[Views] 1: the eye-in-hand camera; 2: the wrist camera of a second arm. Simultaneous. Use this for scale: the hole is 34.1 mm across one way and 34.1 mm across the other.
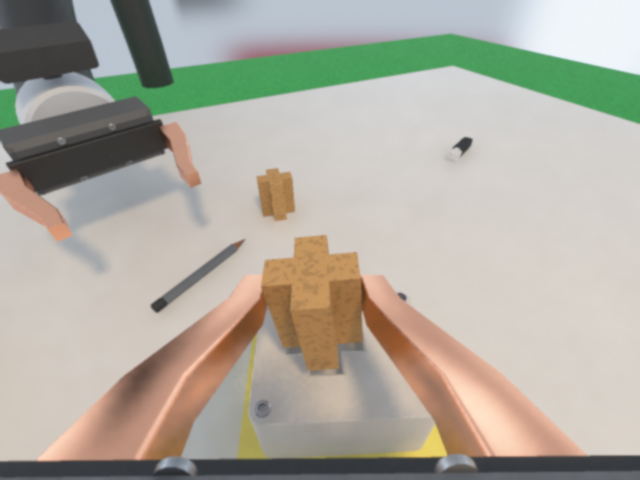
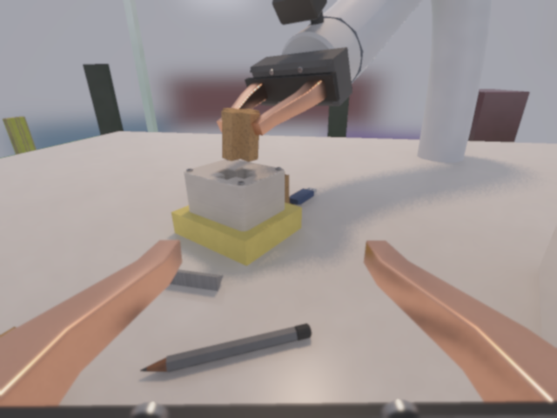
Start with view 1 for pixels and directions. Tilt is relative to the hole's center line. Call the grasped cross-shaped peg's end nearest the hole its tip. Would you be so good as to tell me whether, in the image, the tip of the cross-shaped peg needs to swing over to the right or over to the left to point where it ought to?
It needs to swing 5.3° over to the left.

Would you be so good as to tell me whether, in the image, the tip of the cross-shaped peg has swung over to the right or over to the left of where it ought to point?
It has swung 5.3° over to the right.

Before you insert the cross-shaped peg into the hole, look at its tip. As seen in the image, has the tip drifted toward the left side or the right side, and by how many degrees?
The right side, 5.3 degrees

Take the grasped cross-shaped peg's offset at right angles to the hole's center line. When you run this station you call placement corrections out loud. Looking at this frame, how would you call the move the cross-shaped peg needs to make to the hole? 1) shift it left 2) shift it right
2

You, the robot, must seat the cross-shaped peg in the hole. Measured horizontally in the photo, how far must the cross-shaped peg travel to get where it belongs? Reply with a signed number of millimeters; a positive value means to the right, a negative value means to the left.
+1 mm

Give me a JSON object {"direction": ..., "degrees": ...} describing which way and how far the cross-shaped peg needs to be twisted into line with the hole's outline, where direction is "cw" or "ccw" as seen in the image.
{"direction": "ccw", "degrees": 1.7}

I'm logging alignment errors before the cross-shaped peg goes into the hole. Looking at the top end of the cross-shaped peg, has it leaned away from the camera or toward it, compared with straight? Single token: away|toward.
toward

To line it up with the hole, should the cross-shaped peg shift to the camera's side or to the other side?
the other side

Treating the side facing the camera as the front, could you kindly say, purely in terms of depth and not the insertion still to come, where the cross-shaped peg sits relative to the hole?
In front of it

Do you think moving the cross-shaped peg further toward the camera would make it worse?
Yes
